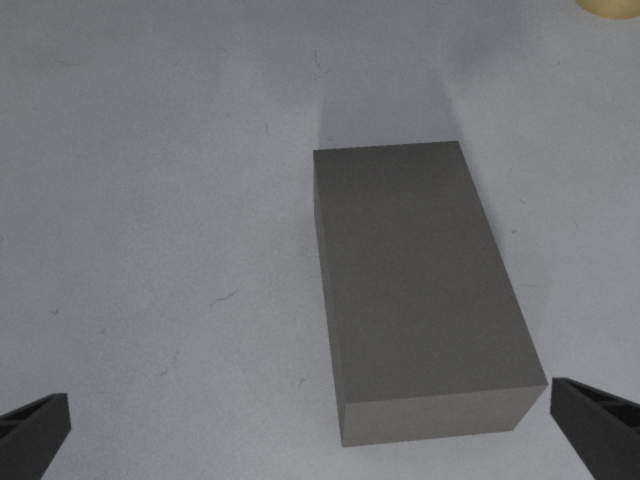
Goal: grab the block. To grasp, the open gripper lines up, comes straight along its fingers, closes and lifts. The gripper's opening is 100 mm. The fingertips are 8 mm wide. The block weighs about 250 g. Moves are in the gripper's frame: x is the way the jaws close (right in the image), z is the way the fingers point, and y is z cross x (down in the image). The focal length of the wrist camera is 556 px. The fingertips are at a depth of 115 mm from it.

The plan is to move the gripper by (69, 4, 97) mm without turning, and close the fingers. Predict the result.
A finger hits the block on the way in.

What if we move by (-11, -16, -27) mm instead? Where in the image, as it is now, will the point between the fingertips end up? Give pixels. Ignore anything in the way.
(239, 393)
